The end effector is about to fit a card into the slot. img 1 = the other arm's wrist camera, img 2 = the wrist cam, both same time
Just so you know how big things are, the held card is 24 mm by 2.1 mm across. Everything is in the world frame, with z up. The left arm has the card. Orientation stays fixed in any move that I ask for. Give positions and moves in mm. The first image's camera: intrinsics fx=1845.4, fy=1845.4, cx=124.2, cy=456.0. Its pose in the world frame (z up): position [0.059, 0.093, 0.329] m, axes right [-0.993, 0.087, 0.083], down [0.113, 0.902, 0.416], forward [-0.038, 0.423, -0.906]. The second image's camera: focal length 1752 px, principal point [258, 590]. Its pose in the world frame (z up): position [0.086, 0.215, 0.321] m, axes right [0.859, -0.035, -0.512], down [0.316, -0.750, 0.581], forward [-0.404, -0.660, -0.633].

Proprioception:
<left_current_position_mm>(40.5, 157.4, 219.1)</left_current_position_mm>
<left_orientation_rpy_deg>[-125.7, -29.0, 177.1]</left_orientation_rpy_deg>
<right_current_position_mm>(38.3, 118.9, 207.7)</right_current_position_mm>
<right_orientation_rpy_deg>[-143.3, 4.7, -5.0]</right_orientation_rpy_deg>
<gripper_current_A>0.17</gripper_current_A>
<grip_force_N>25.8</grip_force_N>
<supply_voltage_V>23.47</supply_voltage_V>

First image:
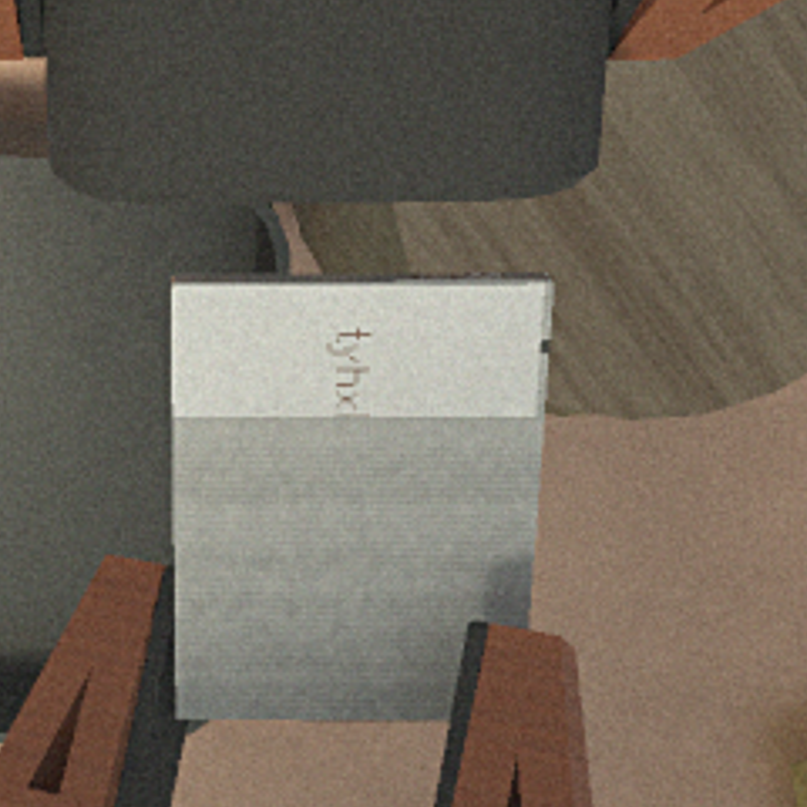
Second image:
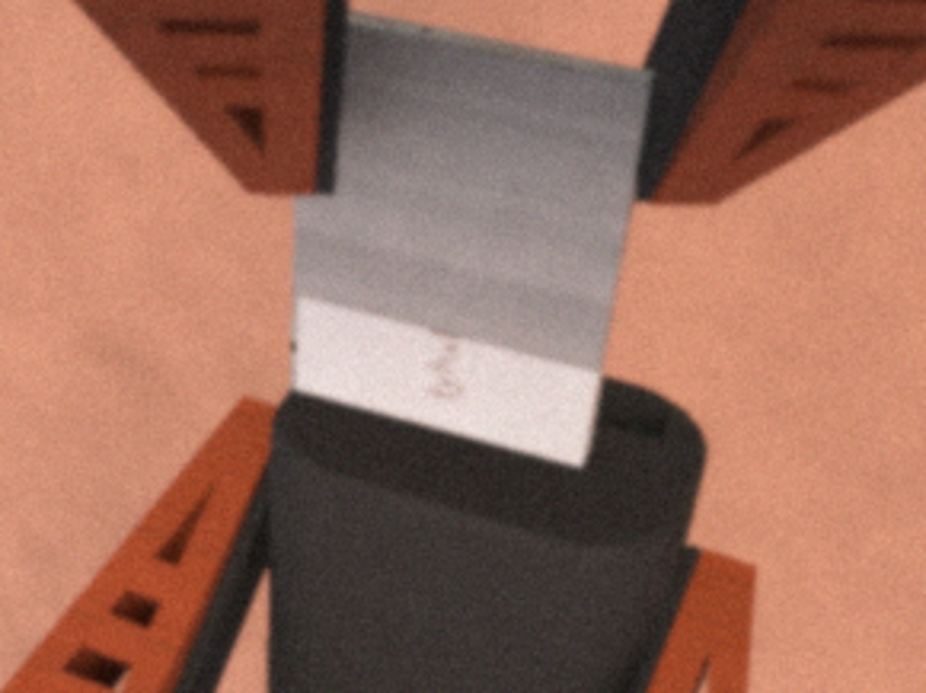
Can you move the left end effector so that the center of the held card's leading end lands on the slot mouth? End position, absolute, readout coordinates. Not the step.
(41.6, 152.1, 204.7)
